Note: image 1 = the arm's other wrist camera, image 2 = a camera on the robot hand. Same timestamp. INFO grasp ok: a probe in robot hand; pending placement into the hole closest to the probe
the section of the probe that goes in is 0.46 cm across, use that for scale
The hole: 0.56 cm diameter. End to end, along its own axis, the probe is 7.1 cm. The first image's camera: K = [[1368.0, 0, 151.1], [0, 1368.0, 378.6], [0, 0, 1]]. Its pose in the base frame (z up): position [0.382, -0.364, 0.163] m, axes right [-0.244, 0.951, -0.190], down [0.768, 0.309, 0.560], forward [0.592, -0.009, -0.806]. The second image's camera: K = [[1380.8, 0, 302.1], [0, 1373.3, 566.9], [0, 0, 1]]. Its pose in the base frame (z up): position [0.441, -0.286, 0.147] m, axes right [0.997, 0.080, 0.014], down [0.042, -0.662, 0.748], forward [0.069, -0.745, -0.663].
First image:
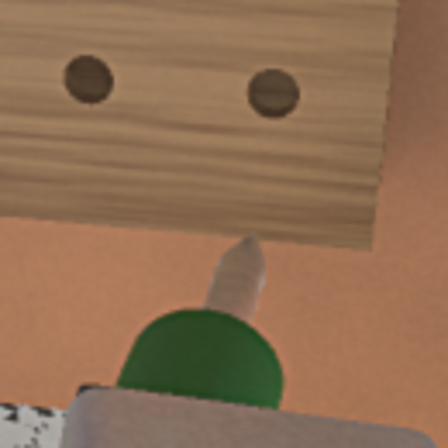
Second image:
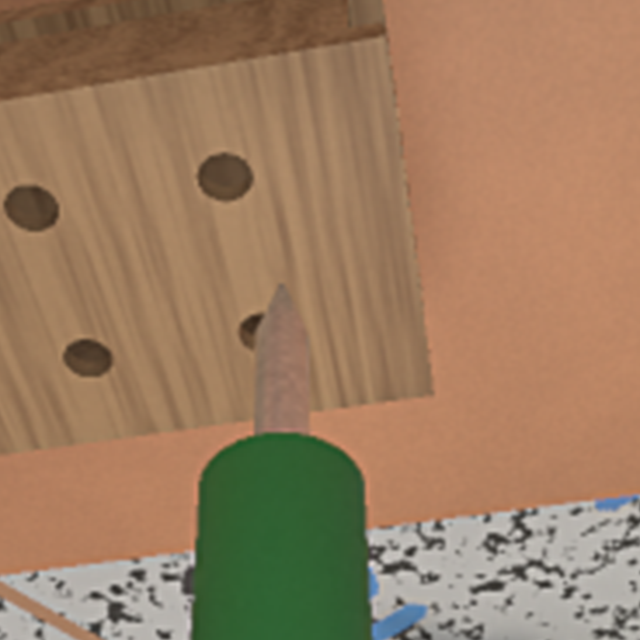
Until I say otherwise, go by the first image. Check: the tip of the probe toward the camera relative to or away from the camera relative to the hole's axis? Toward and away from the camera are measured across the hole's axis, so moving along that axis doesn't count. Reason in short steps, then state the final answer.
The first image: tip at [253, 234], hole at [273, 93]
The second image: tip at [281, 286], hole at [225, 177]
Let g be the gap along the axis, d the offset away from the first image's camera, and s the offset to the right in the first image
s ≈ 2.0 mm
In the first image it looks 13.1 mm out along the axis: 0.4 g + 0.92 d - 0.02 s = 13.1
In the second image it looks 9.0 mm out along the axis: 0.54 g - 0.04 d - 0.84 s = 9.0
Solving: g = 20.2 mm, d = 5.5 mm
Final answer: away

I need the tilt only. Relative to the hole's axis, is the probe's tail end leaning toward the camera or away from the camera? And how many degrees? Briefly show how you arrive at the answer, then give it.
If it were straight, the probe would be seen about 29° from end-on
It's seen about 29° from end-on
Its tail end leans 29 - 29 = 0°
Final answer: 0 deg

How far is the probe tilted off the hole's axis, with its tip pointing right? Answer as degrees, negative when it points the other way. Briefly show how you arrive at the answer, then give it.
Tip at [253, 234]
20 mm back along its center line: [215, 345]
If it were straight, that would be at [222, 347]
The difference has a component of 7.5 px left
At about 11.94 px/mm, that's 7.5 / 11.94 = 0.6 mm
Its tail end leans asin(0.6 / 20) = 2° that way, so its tip points right
Final answer: 2

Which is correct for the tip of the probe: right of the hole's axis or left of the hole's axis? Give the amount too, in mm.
2.0 mm right
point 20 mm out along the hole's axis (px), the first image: [247, 177]
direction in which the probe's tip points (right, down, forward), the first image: [0.22, -0.55, 0.81]
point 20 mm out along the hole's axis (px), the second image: [220, 302]
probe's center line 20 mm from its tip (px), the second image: [281, 446]
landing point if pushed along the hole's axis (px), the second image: [281, 161]
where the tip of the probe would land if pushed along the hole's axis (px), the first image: [278, 145]

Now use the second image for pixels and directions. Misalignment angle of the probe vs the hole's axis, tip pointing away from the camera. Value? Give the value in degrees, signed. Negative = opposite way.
-2

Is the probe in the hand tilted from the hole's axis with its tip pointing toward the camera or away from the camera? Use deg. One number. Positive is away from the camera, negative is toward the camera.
-2

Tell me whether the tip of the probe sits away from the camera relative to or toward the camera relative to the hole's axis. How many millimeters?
2.0 mm toward

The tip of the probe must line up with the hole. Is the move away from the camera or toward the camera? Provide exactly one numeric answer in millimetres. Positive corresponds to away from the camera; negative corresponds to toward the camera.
2.0
